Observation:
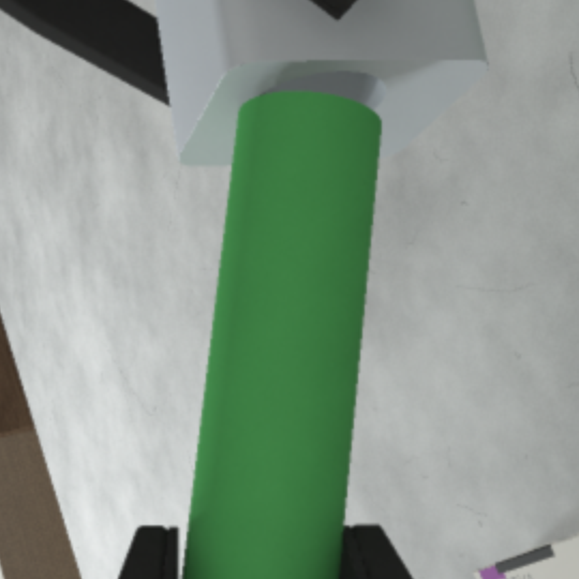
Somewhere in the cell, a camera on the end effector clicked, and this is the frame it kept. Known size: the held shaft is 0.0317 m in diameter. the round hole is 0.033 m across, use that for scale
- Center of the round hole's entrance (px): (315, 105)
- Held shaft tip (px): (309, 120)
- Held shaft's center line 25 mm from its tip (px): (297, 229)
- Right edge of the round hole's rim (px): (386, 90)
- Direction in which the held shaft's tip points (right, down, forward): [0.12, -0.98, 0.17]
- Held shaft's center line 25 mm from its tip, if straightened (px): (328, 228)

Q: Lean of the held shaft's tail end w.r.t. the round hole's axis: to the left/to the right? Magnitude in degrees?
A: Left, 15 degrees

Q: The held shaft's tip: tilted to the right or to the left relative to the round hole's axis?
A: Right

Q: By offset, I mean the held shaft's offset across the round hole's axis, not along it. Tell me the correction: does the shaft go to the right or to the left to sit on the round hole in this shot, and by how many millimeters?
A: To the right, 2 millimeters

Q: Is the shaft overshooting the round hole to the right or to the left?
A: left

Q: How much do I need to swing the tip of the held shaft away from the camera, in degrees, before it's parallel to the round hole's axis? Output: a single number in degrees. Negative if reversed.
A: 0

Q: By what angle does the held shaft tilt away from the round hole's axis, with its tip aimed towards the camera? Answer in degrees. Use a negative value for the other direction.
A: 0

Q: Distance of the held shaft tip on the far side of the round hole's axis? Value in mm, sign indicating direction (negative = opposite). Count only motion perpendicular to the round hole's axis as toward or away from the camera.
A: -9

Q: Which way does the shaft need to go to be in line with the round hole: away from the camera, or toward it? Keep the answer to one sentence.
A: It needs to go away from the camera.
